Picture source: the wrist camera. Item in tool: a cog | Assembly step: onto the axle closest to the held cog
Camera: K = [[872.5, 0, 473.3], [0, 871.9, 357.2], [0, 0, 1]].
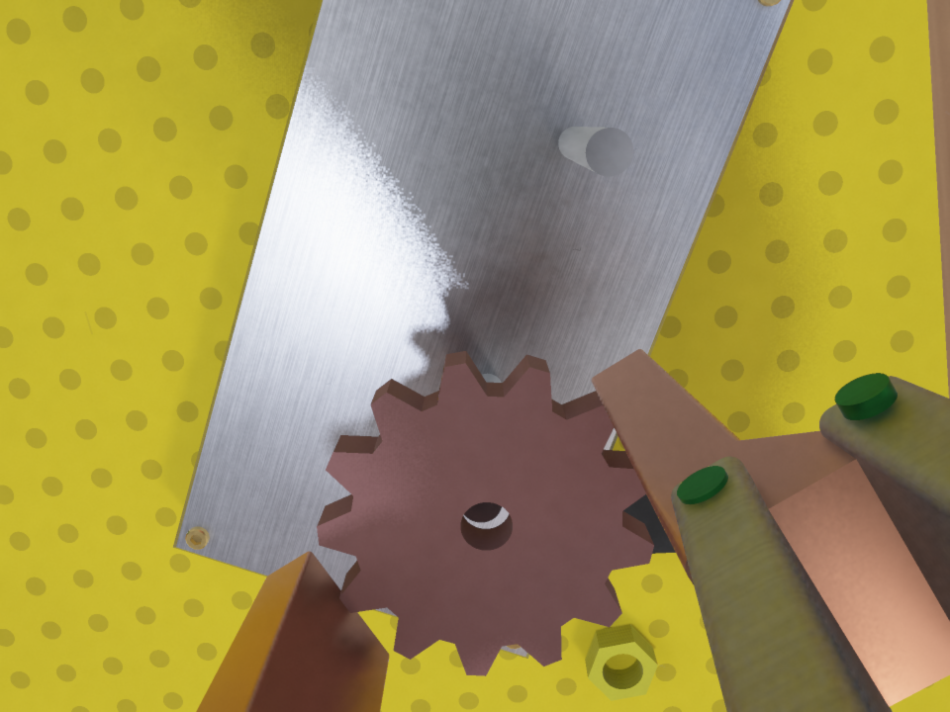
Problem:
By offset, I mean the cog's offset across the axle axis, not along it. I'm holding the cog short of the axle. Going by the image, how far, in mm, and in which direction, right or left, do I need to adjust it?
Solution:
0.8 mm, left
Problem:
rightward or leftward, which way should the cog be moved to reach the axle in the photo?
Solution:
leftward
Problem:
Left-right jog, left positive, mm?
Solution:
0.8 mm
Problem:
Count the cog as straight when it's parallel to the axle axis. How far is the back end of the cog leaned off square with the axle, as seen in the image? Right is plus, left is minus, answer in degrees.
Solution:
2°
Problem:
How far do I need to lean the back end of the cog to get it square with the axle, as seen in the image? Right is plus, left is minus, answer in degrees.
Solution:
-2°
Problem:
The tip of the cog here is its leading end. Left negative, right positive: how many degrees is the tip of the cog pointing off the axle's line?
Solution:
-2°
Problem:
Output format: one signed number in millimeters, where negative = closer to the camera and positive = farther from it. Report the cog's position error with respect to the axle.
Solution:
-0.7
